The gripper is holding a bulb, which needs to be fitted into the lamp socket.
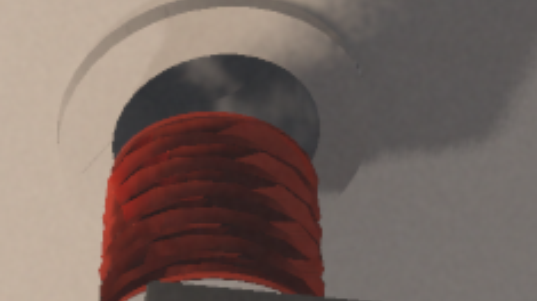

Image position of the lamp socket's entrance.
(217, 141)

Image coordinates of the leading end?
(212, 181)

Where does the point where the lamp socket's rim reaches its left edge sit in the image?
(114, 165)

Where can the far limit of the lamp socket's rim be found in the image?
(234, 217)

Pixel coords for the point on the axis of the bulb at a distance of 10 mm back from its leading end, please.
(212, 243)

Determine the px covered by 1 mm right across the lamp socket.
7.9

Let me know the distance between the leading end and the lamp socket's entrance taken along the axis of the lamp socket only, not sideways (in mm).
6.8

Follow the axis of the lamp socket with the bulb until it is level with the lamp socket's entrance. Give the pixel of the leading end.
(204, 147)

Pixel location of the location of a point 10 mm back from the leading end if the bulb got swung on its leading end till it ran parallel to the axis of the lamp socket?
(224, 236)

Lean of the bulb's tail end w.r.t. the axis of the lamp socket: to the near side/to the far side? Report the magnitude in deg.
5 degrees to the far side

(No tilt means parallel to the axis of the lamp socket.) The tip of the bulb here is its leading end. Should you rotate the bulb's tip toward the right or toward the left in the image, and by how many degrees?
Toward the left, 9°
